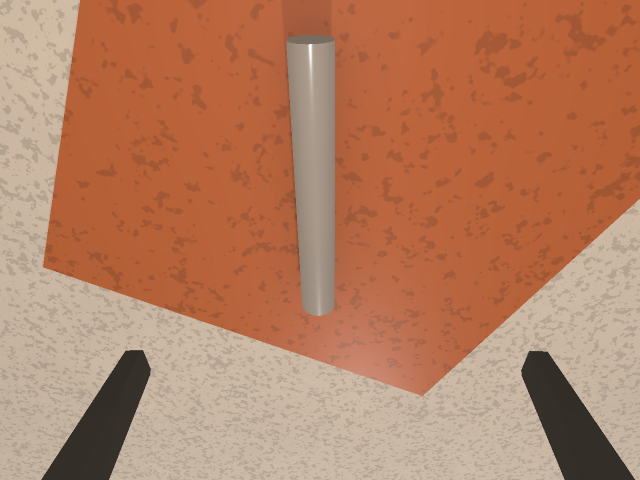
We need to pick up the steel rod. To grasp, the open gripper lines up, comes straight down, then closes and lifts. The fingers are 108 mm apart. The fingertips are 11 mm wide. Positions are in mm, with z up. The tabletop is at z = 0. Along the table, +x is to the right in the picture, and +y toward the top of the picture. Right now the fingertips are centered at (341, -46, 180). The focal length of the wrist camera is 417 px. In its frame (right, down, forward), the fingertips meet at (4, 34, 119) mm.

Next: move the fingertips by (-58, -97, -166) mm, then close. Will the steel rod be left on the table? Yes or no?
Yes

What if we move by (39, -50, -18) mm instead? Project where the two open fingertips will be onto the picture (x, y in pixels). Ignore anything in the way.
(293, 405) and (572, 407)

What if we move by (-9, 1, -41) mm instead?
(160, 266) and (456, 265)

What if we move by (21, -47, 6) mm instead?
(233, 463) and (553, 467)

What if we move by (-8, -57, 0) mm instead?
(161, 458) and (457, 461)

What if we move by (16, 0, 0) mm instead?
(200, 360) and (581, 361)
